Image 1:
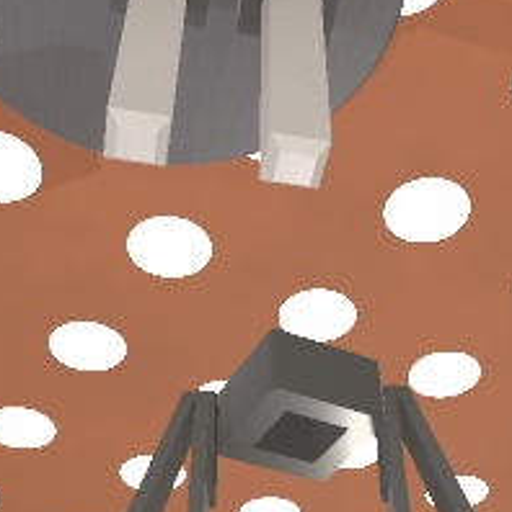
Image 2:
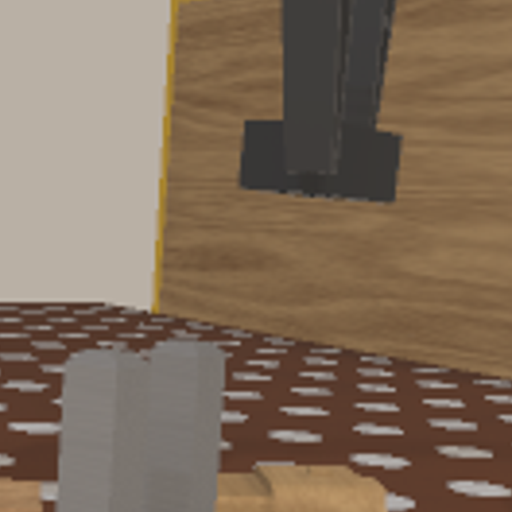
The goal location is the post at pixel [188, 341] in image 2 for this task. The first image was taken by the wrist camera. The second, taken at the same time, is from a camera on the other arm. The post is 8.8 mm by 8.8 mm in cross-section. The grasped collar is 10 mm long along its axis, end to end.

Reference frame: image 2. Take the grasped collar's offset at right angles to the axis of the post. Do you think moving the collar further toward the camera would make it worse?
Yes
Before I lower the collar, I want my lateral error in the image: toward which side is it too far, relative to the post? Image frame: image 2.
The right.
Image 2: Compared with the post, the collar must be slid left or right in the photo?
Left
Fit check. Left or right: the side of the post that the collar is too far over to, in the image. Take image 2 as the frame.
Right
